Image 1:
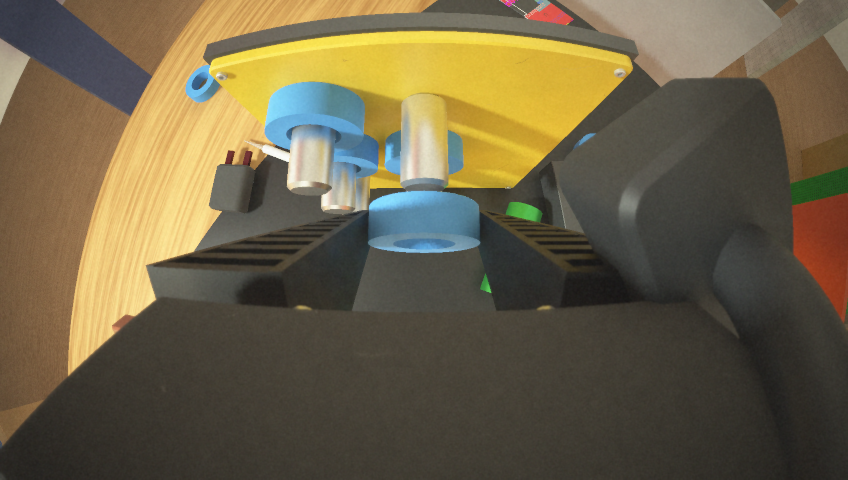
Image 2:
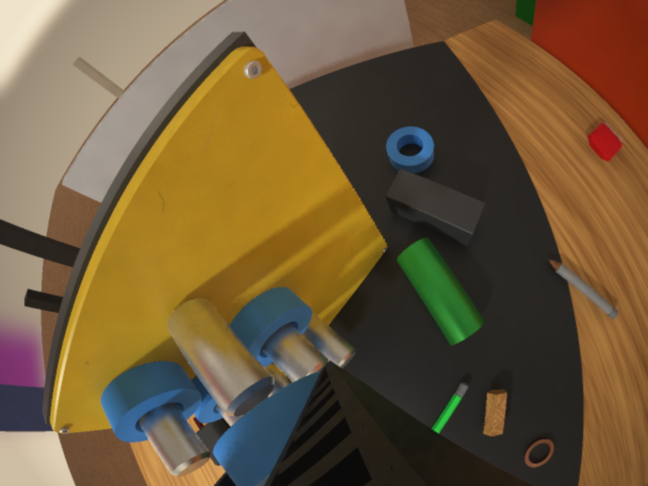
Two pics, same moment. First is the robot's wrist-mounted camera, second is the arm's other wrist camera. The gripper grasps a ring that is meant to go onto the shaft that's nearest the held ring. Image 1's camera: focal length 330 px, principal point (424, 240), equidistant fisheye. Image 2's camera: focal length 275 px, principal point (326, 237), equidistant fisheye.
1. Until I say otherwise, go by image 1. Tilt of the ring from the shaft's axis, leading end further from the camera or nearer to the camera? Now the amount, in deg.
further, 5°
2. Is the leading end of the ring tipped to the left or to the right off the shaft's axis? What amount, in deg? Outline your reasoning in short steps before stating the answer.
Leading end at (424, 208)
10 mm back along its center line: (424, 233)
If it were straight, that would be at (424, 233)
The difference has a component of 0.1 px to the left
At about 2.56 px/mm, that's 0.1 / 2.56 = 0.0 mm
Its tail end leans asin(0.0 / 10) = 0° that way
Answer: 0°
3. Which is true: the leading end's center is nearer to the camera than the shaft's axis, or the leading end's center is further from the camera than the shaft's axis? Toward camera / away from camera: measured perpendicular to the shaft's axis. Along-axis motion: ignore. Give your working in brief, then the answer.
Image 1: leading end at (424, 208), shaft at (424, 188)
Image 2: leading end at (274, 418), shaft at (254, 401)
Let g be the gap along the axis, d the offset away from image 1's camera, and s the offset to the right in image 1
s ≈ -0.2 mm
In image 1 it looks 7.9 mm out along the axis: 0.97 g + 0.25 d = 7.9
In image 2 it looks 1.1 mm across the axis (right is positive): 0.6 d + 0.8 s = 1.1
Solving: g = 7.6 mm, d = 2.1 mm
Answer: further
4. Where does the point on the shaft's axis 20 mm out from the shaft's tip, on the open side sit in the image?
(424, 239)
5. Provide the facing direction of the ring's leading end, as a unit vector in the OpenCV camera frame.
[0.00, -0.98, 0.19]
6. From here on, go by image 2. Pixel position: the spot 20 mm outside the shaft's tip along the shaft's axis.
(301, 449)
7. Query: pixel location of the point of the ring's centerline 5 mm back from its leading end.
(285, 430)
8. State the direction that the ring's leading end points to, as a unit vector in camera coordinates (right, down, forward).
[-0.68, -0.51, 0.53]
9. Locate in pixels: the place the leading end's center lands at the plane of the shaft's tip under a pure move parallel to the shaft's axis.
(258, 400)
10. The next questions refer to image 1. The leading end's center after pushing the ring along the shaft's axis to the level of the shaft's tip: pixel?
(424, 189)
